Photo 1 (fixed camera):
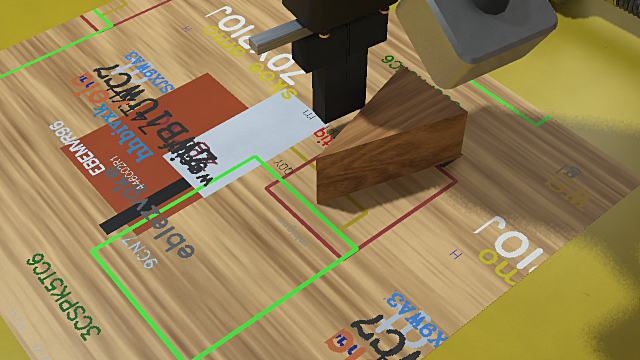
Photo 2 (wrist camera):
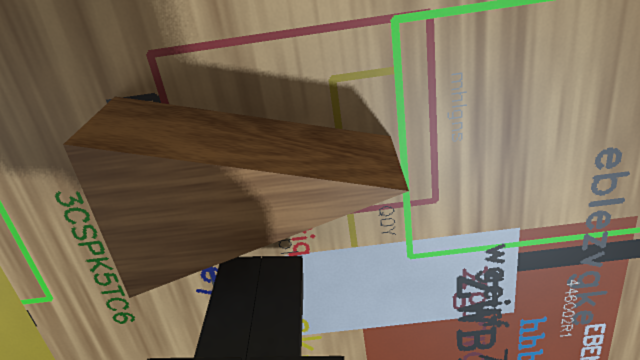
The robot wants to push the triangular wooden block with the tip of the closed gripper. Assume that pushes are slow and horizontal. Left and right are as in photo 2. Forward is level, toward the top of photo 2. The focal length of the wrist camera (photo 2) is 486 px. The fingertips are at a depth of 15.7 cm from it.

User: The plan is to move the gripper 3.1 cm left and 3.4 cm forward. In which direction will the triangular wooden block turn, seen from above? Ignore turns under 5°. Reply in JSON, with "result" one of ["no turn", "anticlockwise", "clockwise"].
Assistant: {"result": "clockwise"}

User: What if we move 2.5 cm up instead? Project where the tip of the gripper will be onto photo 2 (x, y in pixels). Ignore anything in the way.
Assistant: (255, 325)

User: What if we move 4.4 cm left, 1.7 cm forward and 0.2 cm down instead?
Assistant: (117, 220)
